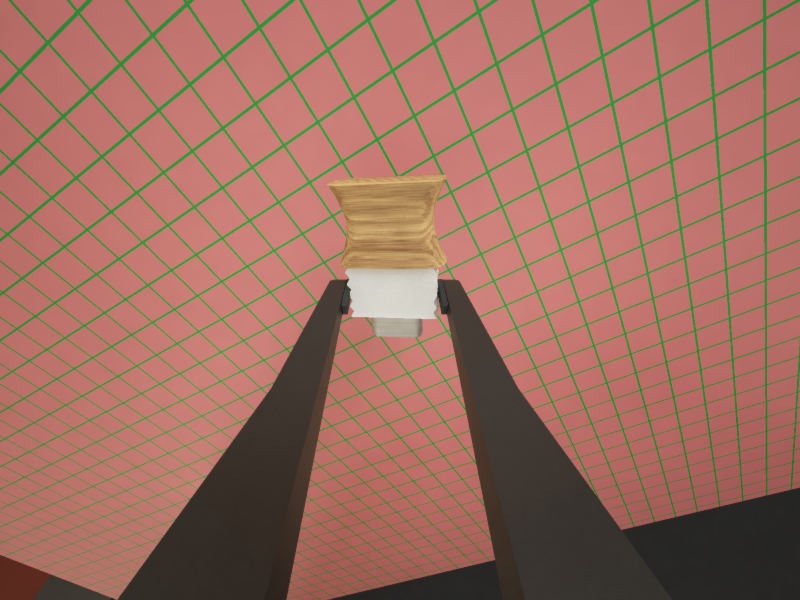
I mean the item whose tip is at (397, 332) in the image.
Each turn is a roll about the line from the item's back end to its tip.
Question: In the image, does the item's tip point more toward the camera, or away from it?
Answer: Away
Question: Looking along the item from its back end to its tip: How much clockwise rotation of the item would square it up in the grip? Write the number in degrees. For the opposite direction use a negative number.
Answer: -10
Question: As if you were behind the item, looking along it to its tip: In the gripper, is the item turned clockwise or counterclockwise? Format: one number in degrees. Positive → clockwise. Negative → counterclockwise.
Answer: 10
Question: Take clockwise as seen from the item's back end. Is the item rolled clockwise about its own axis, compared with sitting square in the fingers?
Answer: Yes
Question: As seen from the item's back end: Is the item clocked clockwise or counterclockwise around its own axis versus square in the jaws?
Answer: Clockwise
